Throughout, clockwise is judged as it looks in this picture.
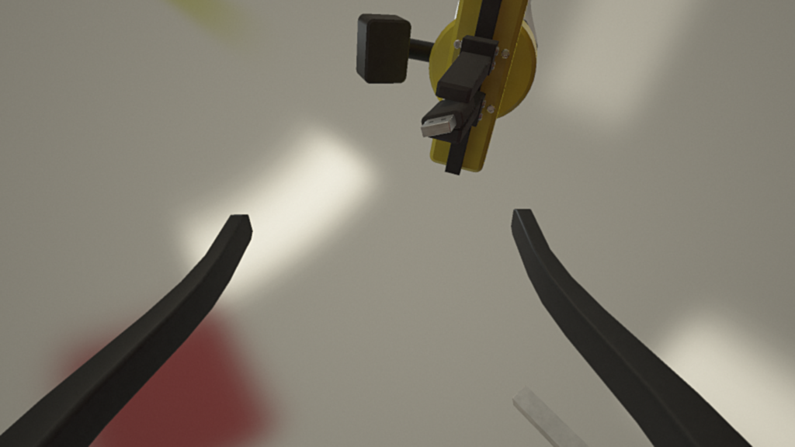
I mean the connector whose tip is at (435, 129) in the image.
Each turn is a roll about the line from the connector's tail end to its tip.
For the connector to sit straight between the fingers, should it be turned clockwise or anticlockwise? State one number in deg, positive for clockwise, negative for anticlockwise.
25

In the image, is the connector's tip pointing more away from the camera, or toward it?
Toward
